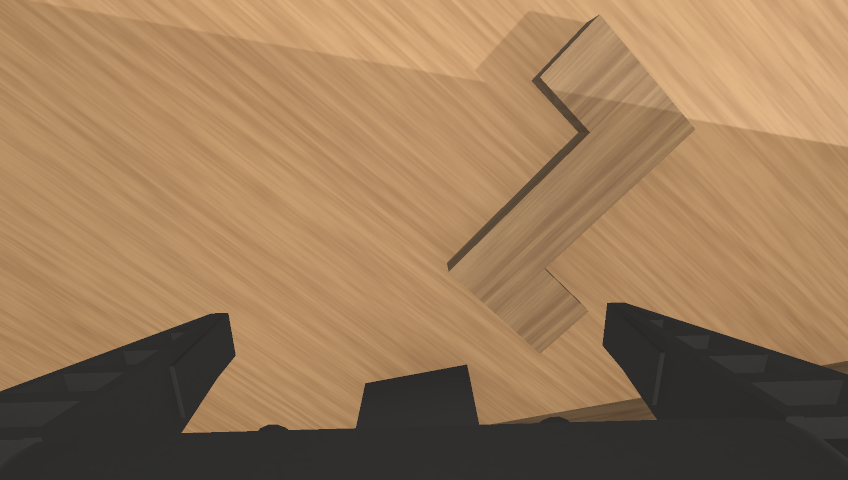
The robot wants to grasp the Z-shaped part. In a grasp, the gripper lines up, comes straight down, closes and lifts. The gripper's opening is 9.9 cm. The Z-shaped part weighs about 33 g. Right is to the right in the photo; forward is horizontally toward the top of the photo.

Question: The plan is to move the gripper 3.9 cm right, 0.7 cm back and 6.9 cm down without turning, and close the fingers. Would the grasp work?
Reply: Yes.

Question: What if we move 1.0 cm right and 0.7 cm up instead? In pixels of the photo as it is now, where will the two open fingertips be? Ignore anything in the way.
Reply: [259, 348] and [655, 337]

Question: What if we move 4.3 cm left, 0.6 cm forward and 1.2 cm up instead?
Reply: [21, 337] and [448, 325]

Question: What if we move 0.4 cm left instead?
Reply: [216, 334] and [588, 324]

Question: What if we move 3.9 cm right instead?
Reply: [381, 333] and [750, 323]
